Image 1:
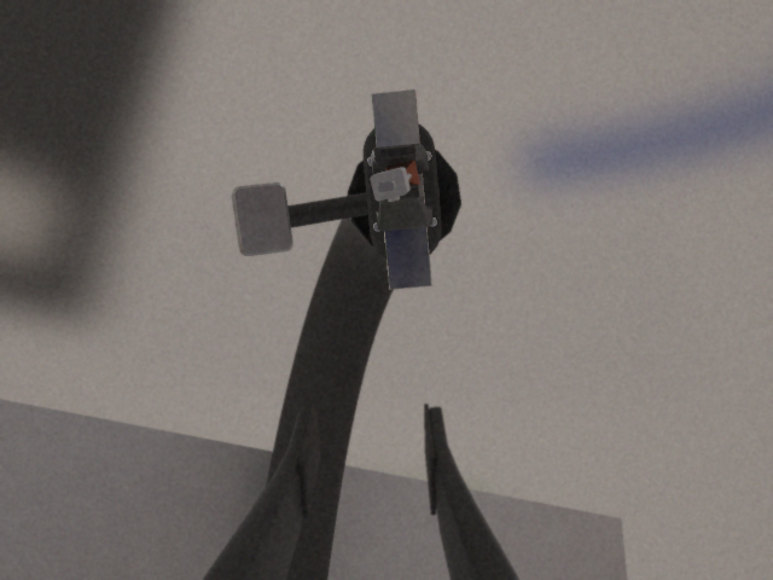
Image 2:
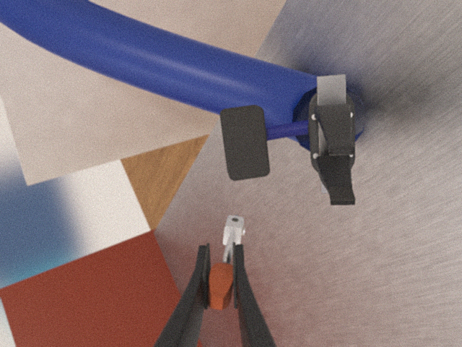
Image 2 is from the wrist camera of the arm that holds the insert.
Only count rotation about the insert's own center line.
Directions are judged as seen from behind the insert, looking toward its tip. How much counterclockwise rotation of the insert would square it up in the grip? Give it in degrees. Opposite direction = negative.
+8
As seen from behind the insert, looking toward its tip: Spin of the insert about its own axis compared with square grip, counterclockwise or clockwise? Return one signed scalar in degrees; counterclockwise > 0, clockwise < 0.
-8
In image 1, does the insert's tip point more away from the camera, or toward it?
Toward
